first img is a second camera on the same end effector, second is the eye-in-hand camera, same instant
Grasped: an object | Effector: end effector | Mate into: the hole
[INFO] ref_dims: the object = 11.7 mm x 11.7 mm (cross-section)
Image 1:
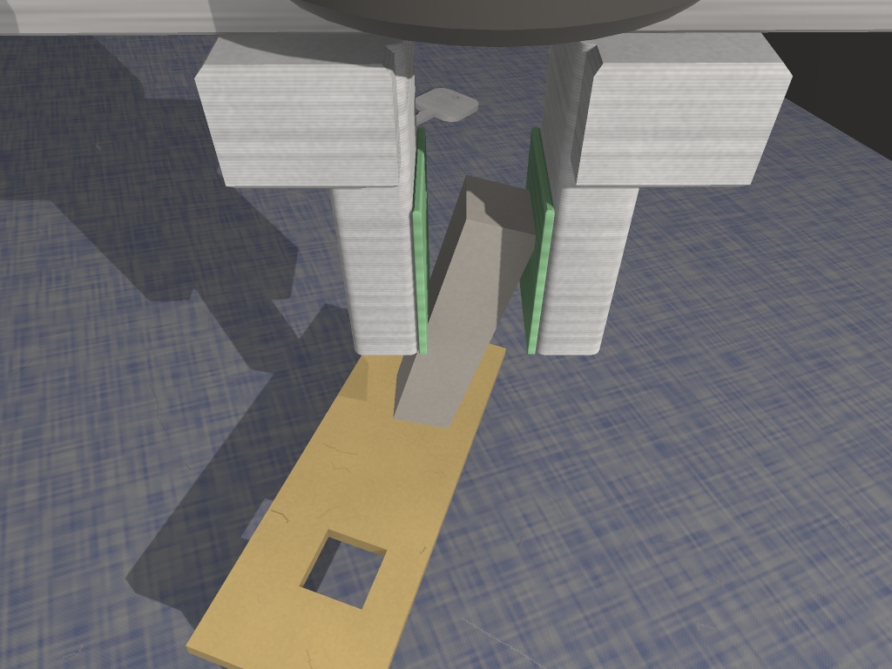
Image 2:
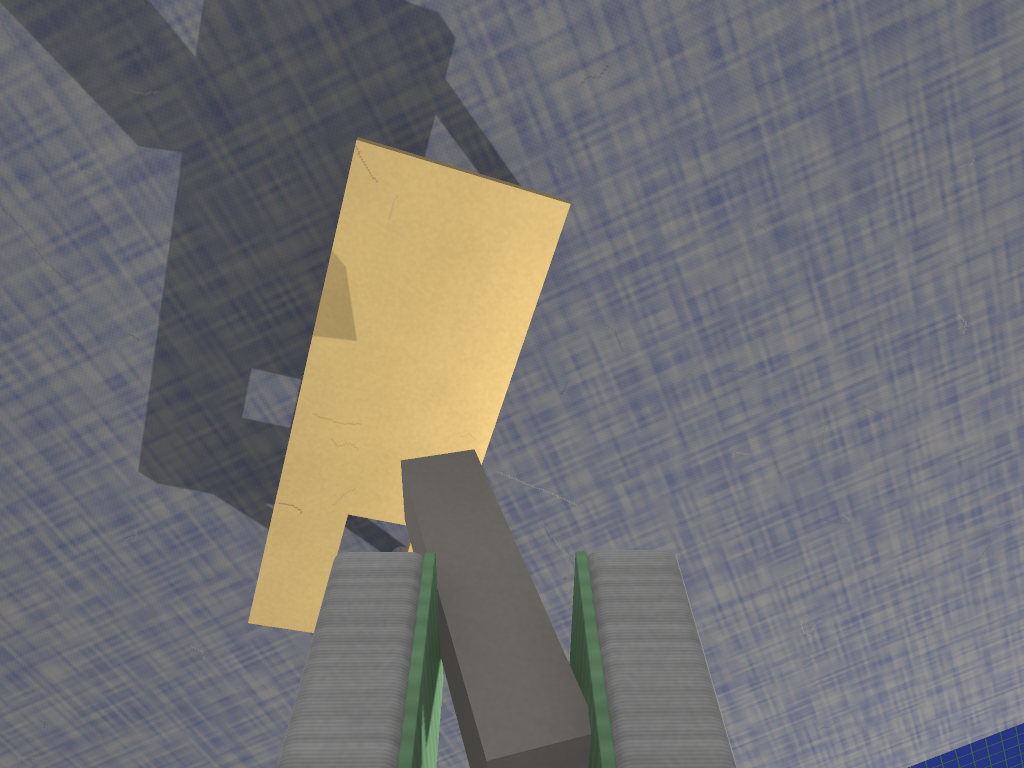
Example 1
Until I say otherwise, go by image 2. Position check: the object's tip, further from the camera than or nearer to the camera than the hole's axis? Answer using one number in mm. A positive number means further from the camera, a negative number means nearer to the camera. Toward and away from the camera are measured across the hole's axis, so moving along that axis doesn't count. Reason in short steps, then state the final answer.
Image 2: tip at x=439, y=485, hole at x=374, y=548
Image 1: tip at x=422, y=401, hole at x=344, y=567
Let g be the gap along the axis, d the offset away from image 2's camera, and s the offset to the right in image 2
s ≈ 11.1 mm
In image 2 it looks -10.2 mm out along the axis: 0.61 g + 0.79 d - 0.05 s = -10.2
In image 1 it looks 32.1 mm out along the axis: 0.46 g - 0.87 d - 0.18 s = 32.1
Solving: g = 20.7 mm, d = -28.2 mm
Final answer: -28.2

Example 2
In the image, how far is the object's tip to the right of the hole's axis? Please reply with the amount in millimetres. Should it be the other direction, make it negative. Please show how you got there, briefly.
Tip at x=439, y=485, hole at x=374, y=548
Gap along the axis ≈ 20.8 mm
Pushed straight in, it lands at x=436, y=422
Its miss has a component of 58.8 px to the right
Scale that way ≈ 5.31 px/mm
Offset = 58.8 / 5.31 = 11.1 mm
Final answer: 11.1

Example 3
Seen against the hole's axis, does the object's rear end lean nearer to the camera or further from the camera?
further

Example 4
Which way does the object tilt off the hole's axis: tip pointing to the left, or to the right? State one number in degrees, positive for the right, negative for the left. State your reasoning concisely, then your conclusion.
Tip at x=439, y=485
30 mm back along its center line: x=487, y=623
If it were straight, that would be at x=446, y=618
The difference has a component of 41.9 px to the right
At about 8.0 px/mm, that's 41.9 / 8.0 = 5.2 mm
Its rear end leans asin(5.2 / 30) = 10° that way, so its tip points to the left
Final answer: -10

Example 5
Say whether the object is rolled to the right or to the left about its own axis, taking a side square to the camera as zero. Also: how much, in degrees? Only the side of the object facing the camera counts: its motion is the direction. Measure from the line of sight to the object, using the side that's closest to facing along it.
13° right

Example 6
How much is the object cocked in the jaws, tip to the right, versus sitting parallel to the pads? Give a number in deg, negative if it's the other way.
-16

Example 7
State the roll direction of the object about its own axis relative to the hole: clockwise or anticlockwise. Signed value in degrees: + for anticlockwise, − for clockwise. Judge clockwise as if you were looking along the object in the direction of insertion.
18

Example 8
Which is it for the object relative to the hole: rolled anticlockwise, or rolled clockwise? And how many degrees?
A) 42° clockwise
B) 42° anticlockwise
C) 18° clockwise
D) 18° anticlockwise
D
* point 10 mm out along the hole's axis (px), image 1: x=343, y=541
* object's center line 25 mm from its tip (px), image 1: x=454, y=321
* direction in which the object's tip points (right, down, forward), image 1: [-0.26, 0.66, 0.70]
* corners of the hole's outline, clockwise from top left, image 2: x=348, y=514, x=415, y=527, x=399, y=579, x=333, y=568
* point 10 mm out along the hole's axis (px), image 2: x=371, y=581
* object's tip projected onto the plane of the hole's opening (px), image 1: x=415, y=460

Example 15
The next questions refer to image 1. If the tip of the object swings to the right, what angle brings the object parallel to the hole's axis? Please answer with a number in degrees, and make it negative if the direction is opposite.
10

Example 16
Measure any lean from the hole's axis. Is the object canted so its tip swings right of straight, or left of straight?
Left
